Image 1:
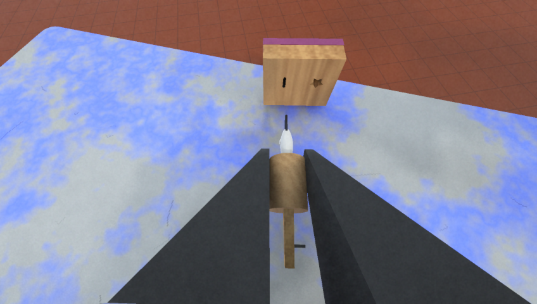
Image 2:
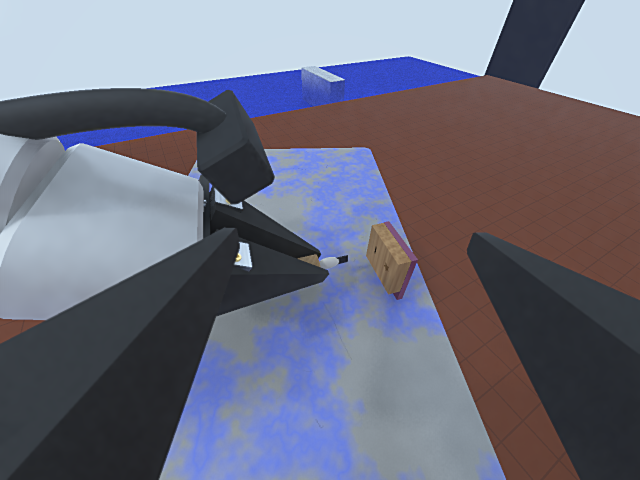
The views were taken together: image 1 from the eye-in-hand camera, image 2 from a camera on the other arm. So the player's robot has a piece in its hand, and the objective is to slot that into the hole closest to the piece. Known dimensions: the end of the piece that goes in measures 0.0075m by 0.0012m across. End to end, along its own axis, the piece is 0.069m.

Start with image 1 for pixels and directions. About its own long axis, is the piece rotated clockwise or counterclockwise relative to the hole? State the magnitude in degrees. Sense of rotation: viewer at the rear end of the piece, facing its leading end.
3 degrees counterclockwise
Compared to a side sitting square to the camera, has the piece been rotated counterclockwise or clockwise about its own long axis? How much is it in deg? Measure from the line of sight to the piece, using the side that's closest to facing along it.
3 degrees clockwise
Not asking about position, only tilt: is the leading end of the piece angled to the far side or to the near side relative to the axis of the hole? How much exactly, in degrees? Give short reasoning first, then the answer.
If it were straight, the piece would be seen about 55° from end-on
It's seen about 55° from end-on
Its rear end leans 55 - 55 = 0°
Answer: 0 degrees
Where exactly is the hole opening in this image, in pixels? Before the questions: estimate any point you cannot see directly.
x=284, y=82
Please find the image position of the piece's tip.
x=286, y=118
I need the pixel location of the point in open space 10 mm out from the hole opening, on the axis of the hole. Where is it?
x=284, y=96
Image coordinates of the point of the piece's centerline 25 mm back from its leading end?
x=286, y=161
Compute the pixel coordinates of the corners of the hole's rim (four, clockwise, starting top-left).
x=283, y=77, x=286, y=77, x=285, y=87, x=282, y=87
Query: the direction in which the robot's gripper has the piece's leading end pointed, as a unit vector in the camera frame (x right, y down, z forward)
[0.03, -0.91, 0.41]
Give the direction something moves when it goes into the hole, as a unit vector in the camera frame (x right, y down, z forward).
[0.03, -0.91, 0.41]
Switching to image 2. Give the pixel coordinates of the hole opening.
x=375, y=250
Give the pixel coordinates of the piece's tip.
x=347, y=258
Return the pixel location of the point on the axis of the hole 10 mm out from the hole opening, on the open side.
x=364, y=252
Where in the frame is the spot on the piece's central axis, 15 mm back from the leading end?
x=329, y=262
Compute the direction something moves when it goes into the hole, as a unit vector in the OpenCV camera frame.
[0.95, -0.20, 0.22]
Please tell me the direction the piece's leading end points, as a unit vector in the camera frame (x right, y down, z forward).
[0.95, -0.20, 0.22]
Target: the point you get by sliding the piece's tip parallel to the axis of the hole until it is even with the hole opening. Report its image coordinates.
x=375, y=251
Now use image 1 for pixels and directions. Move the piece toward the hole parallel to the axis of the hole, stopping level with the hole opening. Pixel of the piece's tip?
x=285, y=84
